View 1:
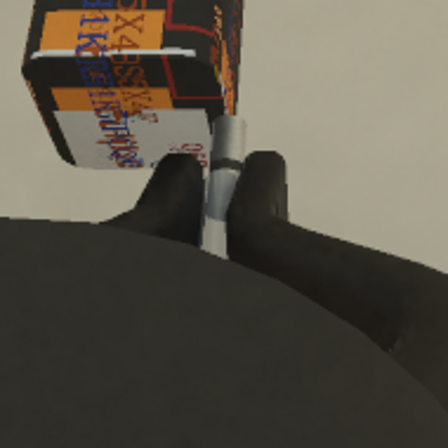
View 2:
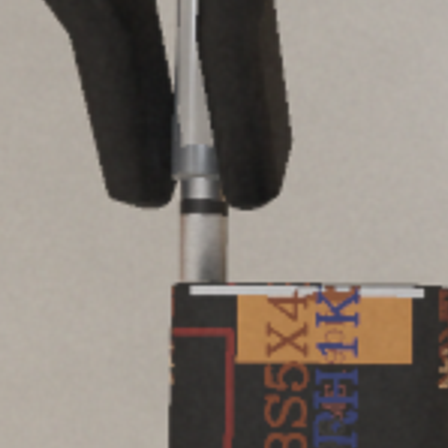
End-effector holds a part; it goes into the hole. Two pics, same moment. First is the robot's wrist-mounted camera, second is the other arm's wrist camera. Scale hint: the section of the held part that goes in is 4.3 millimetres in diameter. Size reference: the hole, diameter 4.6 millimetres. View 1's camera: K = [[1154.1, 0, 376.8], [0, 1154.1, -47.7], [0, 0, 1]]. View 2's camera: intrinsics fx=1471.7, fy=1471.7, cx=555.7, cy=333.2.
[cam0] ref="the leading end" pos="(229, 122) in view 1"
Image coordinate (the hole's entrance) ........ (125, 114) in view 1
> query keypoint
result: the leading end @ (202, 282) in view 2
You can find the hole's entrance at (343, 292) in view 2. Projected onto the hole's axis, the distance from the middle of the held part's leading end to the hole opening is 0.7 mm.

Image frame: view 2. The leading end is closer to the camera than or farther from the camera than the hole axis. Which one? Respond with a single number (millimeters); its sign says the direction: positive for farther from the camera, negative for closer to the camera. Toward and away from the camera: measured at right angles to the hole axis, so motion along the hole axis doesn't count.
+4
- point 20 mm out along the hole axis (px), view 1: (105, 267)
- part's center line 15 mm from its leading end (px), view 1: (222, 234)
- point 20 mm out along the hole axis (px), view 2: (347, 71)
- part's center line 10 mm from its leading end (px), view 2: (204, 173)
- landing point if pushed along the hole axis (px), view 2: (202, 291)
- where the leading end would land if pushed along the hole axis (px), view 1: (230, 117)
